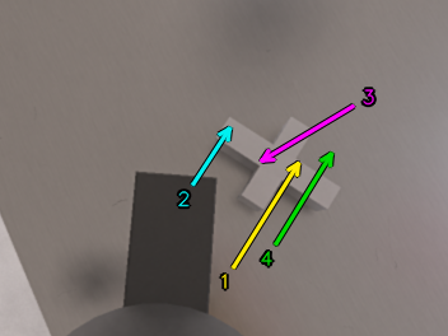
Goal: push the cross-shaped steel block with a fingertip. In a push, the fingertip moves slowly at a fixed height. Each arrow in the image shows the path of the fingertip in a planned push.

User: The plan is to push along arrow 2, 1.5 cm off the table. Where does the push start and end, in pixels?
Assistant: From (193, 184) to (229, 128)

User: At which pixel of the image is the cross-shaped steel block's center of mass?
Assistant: (273, 165)

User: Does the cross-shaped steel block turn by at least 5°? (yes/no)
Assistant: yes
